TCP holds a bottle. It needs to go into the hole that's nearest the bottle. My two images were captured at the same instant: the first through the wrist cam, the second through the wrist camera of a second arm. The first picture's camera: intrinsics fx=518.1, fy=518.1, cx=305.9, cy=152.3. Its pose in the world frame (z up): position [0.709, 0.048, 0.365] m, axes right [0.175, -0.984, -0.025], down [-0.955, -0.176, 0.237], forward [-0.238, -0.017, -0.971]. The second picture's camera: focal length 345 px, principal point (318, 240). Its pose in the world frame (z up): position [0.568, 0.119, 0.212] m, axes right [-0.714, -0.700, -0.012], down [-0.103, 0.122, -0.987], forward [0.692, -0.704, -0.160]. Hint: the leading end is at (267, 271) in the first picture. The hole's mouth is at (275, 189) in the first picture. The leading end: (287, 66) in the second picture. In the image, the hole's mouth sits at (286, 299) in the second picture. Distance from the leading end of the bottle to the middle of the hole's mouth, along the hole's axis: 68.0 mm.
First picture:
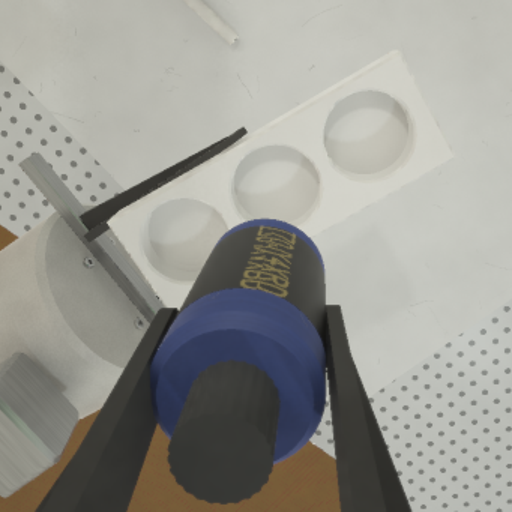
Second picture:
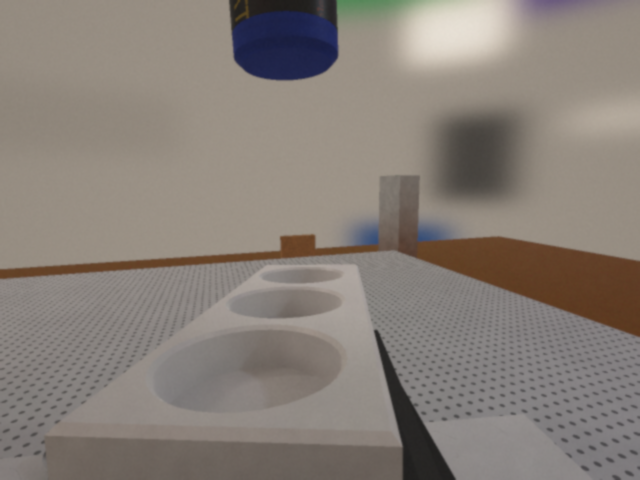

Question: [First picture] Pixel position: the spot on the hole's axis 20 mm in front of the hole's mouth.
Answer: (273, 205)

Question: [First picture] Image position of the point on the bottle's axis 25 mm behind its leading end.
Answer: (254, 322)

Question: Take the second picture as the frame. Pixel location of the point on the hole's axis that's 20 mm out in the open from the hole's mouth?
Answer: (284, 234)

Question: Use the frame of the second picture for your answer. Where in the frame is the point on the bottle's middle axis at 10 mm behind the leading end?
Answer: (284, 28)

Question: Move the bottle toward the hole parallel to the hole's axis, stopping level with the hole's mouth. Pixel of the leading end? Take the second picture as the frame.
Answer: (293, 300)

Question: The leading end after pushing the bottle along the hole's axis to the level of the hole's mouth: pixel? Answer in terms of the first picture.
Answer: (276, 196)

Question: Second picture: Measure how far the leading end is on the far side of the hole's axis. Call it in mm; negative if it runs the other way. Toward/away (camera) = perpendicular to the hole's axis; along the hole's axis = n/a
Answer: -2

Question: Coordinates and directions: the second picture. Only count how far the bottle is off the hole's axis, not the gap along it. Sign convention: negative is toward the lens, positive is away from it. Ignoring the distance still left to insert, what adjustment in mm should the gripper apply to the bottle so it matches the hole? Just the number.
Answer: 2

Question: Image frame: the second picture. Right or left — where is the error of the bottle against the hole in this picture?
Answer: Right

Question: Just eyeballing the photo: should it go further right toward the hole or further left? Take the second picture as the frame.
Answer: It should go further left.

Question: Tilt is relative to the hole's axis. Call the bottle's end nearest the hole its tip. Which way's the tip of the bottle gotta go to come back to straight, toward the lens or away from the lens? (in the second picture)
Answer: Toward

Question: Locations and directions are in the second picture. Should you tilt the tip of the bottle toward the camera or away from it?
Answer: toward

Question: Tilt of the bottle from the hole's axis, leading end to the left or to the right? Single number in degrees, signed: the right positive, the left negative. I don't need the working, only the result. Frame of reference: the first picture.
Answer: 3
